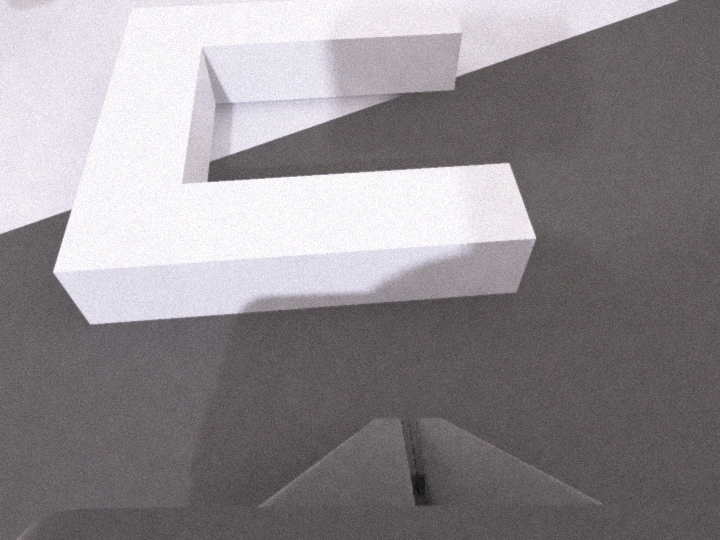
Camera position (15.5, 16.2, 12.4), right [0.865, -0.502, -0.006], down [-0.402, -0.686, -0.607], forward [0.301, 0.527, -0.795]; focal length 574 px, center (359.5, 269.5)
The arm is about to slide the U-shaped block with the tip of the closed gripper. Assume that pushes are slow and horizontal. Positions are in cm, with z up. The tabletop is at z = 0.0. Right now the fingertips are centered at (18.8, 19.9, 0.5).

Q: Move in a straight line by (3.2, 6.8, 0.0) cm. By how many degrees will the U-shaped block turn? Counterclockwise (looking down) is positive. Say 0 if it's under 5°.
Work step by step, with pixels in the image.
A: The push goes from (408, 426) to (374, 182).
In the image, it goes mostly up.
The center of mass is at (267, 133). Projected to the push's height, it's at (270, 149).
The push's line passes right of the center of mass.
Pushing up, right of the center of mass, turns it counterclockwise.
Answer: 14
